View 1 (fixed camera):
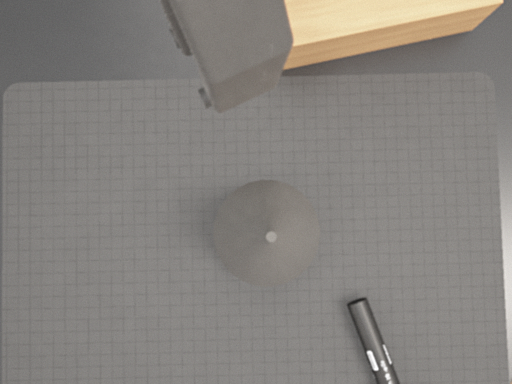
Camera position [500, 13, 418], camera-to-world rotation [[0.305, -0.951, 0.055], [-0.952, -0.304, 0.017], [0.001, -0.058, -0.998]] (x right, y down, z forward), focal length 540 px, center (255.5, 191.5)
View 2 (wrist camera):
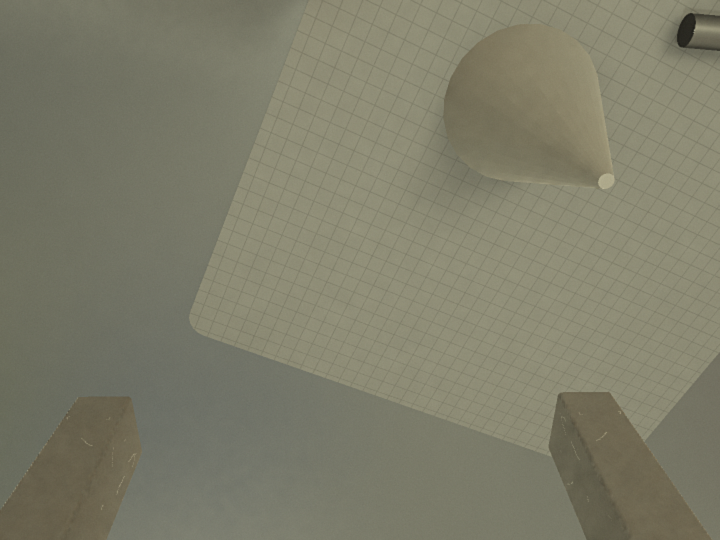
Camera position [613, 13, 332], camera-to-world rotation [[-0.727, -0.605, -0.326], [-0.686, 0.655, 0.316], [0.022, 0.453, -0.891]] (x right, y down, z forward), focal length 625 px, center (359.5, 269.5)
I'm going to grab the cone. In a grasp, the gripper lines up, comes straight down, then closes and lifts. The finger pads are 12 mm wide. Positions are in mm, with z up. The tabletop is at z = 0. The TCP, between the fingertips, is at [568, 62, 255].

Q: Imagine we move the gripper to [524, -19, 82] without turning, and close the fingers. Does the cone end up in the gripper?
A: No

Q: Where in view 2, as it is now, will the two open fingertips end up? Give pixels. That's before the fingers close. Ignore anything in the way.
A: [484, 60] and [654, 60]
